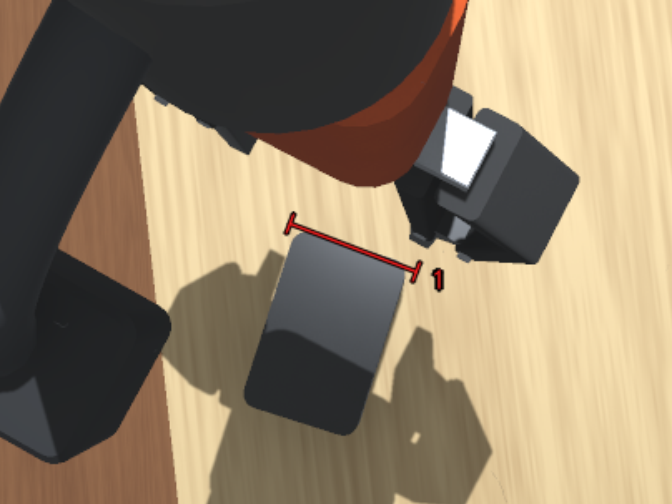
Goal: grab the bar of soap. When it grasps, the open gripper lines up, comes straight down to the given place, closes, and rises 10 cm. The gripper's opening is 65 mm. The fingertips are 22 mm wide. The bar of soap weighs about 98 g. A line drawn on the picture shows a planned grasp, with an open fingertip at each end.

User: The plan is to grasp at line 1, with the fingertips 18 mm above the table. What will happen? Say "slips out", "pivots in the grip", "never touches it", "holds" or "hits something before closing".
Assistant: holds
